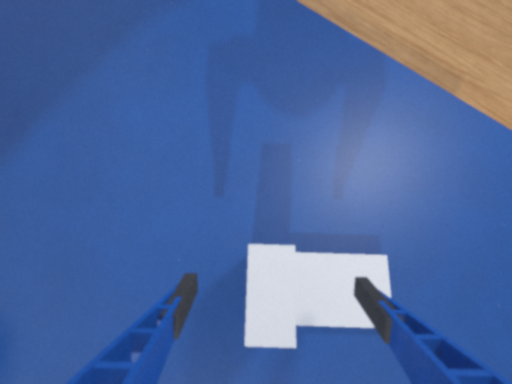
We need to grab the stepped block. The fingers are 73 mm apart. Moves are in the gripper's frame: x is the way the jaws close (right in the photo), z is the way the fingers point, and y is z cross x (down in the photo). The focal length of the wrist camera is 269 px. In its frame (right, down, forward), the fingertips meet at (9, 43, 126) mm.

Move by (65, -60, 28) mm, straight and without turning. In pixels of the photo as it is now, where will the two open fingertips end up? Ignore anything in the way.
(329, 154) and (465, 157)

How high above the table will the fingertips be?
46 mm

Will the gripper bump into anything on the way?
Yes

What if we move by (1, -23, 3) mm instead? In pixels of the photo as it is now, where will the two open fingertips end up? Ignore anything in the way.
(201, 233) and (357, 236)

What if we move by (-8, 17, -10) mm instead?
(174, 330) and (339, 333)

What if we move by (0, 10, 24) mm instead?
(207, 278) and (337, 281)

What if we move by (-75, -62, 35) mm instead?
(77, 145) and (206, 148)
